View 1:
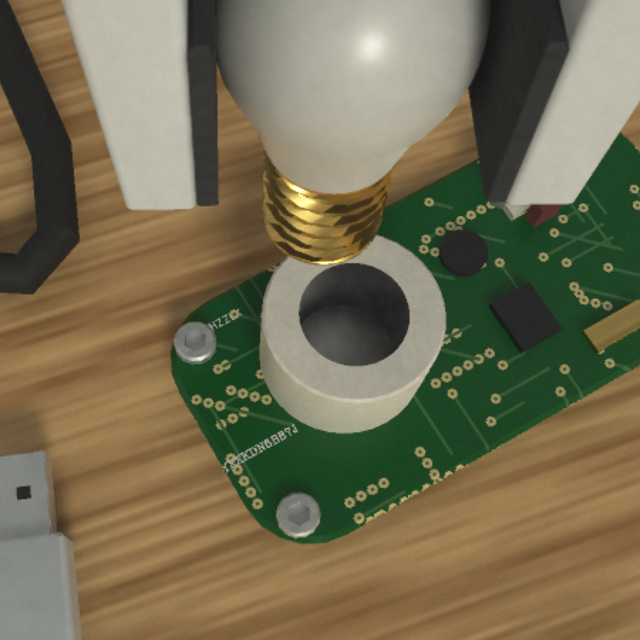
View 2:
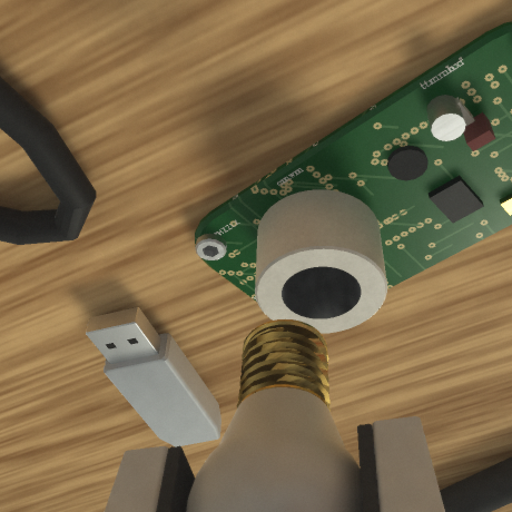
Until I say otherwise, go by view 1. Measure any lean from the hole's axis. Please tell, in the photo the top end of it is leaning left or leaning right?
left
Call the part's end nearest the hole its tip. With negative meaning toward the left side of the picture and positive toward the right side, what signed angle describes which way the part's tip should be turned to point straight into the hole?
-2°
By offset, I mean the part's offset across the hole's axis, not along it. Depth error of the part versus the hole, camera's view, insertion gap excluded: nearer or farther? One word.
farther
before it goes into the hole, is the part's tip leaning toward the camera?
yes
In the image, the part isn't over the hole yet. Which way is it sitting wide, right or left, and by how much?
Left, 7 mm
